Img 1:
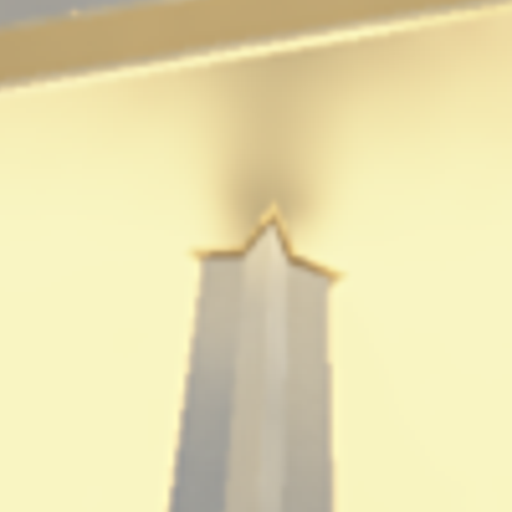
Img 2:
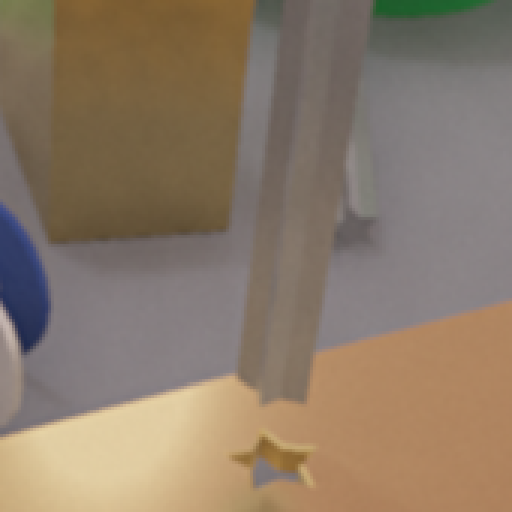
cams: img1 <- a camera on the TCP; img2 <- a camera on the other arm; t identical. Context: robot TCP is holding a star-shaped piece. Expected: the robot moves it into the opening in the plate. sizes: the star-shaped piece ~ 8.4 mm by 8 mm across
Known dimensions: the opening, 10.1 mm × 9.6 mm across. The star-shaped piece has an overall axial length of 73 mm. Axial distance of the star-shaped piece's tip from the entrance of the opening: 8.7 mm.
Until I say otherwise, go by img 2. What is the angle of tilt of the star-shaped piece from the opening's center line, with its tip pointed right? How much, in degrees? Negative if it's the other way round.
-0.2

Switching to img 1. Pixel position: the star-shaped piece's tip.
(262, 289)

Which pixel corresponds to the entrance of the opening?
(262, 288)

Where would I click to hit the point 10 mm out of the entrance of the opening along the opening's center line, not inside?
(260, 330)

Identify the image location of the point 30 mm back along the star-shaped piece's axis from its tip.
(253, 445)

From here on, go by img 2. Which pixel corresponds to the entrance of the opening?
(273, 460)

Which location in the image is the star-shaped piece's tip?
(275, 385)

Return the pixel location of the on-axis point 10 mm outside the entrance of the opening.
(284, 389)

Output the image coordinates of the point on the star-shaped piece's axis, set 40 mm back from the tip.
(326, 44)

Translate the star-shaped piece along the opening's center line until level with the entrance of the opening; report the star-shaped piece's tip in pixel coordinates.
(266, 447)

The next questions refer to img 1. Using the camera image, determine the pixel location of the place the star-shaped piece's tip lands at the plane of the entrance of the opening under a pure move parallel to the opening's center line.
(264, 254)

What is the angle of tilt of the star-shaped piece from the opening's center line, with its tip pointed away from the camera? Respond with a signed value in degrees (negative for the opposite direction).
-0.4
